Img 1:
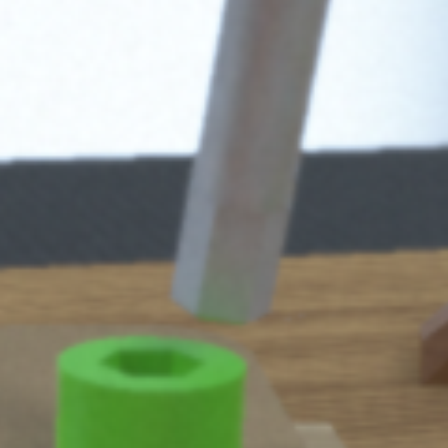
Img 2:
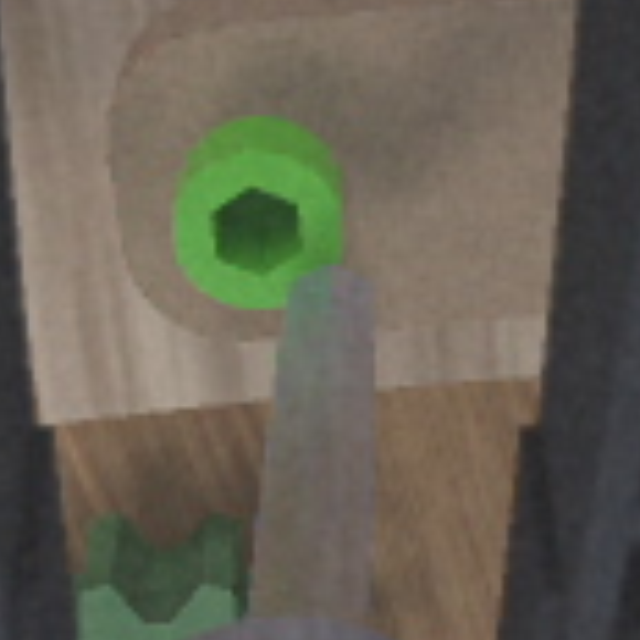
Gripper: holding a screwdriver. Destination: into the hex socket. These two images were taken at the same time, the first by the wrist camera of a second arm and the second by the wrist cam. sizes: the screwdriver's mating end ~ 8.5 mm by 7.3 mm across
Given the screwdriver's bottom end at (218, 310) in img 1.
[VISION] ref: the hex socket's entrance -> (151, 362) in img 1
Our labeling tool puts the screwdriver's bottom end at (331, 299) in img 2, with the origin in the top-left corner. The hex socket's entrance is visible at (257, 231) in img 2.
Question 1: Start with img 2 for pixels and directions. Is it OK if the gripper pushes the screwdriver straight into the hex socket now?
Not yet. Tilt the screwdriver's tail end 3° to the right and 8° nearer to the camera, pivoting on its leading end. Twist it 6° anticlockwise, as seen from its tail end. Move the screwdriver 7 mm to the left and 6 mm nearer to the camera. Then guide it straight in.
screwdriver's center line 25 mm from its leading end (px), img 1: (273, 18)
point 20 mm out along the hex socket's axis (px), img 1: (159, 119)
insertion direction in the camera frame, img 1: [-0.02, 0.96, 0.28]
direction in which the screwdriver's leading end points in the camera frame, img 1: [-0.15, 0.93, 0.33]
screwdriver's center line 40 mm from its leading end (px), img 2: (310, 563)
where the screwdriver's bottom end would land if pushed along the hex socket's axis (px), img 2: (330, 288)
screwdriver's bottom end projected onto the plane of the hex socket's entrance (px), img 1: (217, 342)
